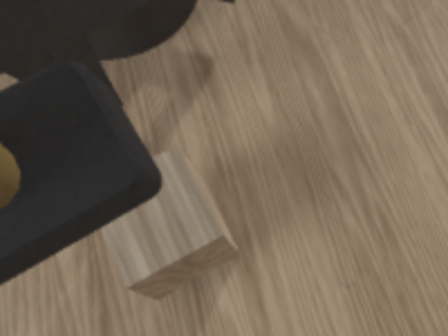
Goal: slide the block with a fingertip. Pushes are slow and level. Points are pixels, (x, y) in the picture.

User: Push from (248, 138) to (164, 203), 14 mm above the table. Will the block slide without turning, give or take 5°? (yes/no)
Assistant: no
